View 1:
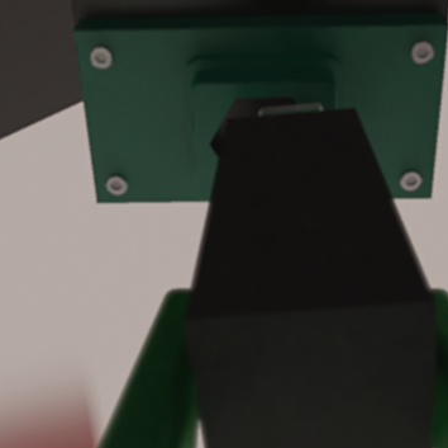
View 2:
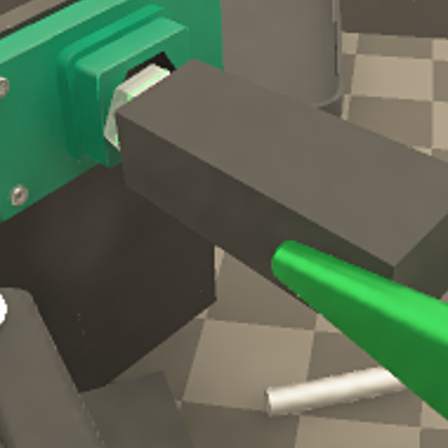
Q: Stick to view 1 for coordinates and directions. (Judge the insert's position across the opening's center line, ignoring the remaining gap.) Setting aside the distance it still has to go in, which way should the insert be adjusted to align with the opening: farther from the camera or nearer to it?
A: Nearer
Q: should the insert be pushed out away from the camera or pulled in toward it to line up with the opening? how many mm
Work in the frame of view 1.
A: pulled in toward the camera, 1 mm
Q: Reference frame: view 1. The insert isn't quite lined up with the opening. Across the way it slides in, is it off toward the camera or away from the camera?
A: away
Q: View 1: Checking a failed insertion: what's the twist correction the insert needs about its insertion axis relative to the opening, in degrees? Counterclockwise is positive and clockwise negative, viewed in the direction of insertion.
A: -4°
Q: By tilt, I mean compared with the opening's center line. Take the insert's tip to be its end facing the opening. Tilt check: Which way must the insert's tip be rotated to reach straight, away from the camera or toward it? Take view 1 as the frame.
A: The tip must be rotated 2° toward the camera.
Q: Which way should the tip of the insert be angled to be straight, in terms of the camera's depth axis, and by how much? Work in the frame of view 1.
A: Toward the camera, 2°
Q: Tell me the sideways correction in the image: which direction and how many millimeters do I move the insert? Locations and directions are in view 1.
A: Left, 6 mm
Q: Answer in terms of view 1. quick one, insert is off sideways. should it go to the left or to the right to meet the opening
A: to the left
